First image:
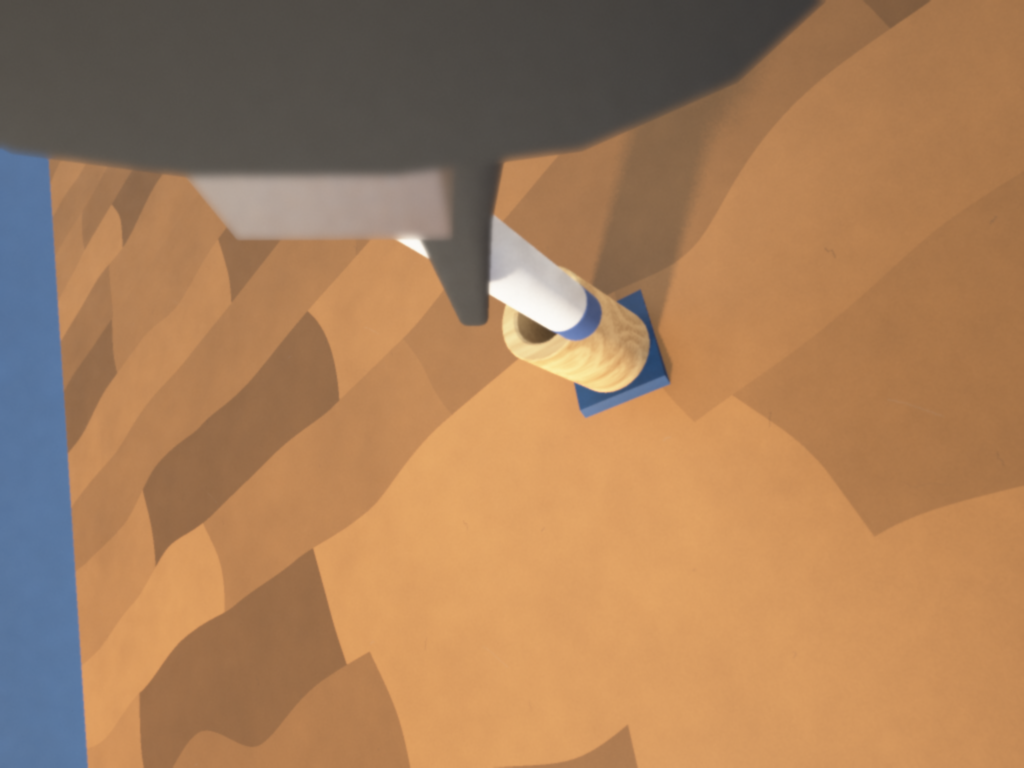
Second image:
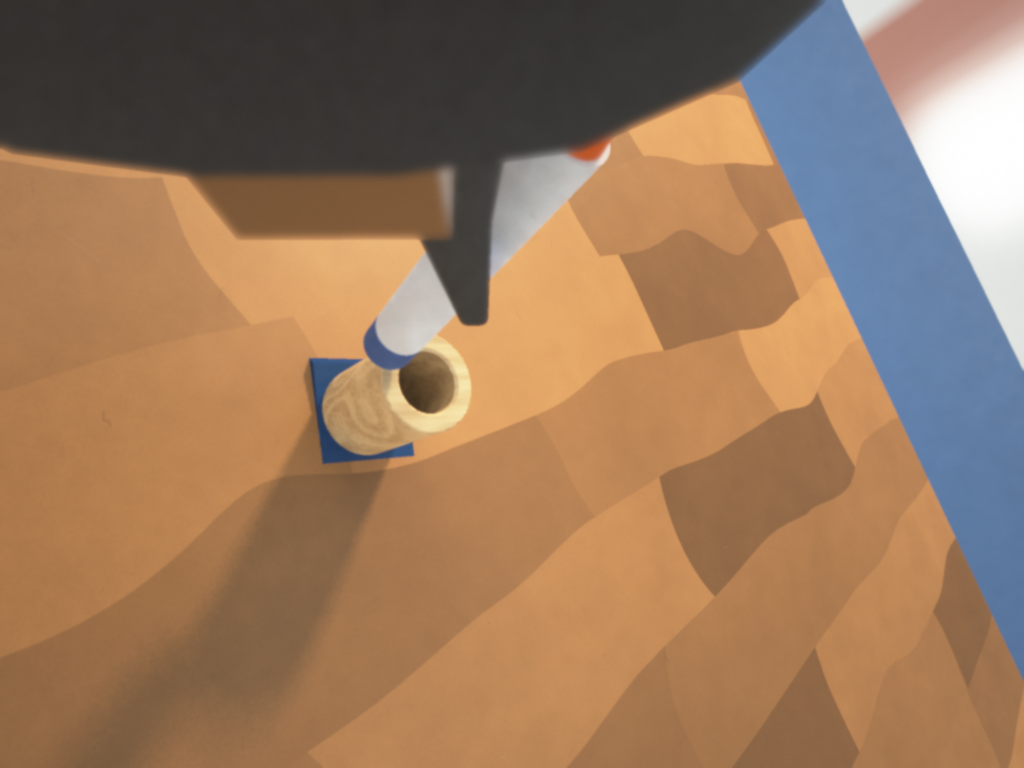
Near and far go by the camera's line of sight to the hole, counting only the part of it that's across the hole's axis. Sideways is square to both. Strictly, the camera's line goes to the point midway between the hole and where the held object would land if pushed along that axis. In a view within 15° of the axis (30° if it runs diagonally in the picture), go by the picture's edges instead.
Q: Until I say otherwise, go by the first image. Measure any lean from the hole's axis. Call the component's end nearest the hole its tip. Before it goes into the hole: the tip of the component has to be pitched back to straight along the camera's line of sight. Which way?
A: Toward the lens

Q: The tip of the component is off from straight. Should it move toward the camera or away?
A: toward

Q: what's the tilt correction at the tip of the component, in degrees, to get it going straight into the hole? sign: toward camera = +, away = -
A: +9.7°

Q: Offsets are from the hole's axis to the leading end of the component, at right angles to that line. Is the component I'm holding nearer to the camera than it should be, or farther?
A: It's nearer than it should be.
